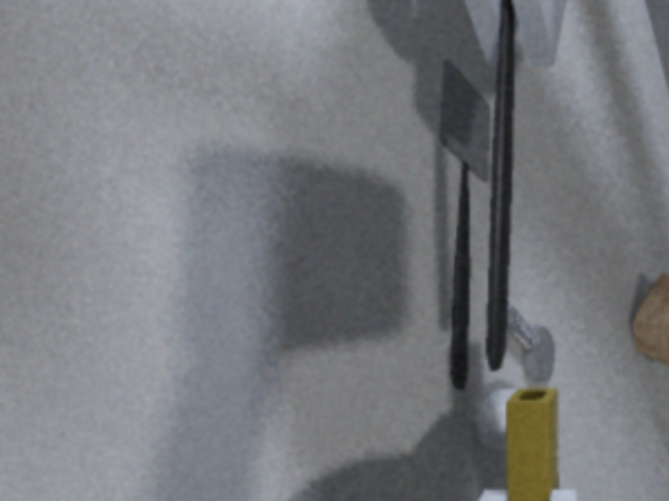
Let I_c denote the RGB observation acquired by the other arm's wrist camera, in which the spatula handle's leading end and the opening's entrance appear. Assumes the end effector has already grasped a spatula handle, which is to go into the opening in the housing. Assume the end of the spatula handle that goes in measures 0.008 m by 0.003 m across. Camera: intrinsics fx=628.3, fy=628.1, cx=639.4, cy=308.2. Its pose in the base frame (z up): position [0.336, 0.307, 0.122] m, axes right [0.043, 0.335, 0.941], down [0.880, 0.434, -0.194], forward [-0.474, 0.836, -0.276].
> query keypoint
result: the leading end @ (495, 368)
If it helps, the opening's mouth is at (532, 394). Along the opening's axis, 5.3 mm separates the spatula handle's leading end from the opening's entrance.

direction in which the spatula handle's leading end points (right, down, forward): [-0.06, 0.99, 0.11]
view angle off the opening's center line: 78°
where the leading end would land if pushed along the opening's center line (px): (496, 393)
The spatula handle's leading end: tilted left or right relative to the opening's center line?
left
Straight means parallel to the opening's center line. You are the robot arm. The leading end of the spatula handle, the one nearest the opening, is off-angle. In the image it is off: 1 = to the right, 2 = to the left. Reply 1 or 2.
2
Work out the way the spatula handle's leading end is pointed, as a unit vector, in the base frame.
[0.82, 0.50, -0.28]
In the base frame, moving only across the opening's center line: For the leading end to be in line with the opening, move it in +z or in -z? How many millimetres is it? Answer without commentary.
8 mm +z
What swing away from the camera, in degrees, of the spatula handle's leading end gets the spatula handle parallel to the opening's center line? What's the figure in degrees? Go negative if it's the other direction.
-2
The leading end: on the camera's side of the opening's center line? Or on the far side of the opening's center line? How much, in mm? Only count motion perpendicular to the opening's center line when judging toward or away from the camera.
3 mm to the far side
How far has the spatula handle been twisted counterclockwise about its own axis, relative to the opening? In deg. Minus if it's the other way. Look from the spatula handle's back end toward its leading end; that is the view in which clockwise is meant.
-2
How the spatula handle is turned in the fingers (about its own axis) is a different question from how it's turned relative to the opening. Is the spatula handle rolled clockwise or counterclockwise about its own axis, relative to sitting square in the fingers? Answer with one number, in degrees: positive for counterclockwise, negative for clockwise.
0
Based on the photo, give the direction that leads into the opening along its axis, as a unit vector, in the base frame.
[0.84, 0.50, -0.22]
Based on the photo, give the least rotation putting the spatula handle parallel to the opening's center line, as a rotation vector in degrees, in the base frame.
[2, -3, 0]
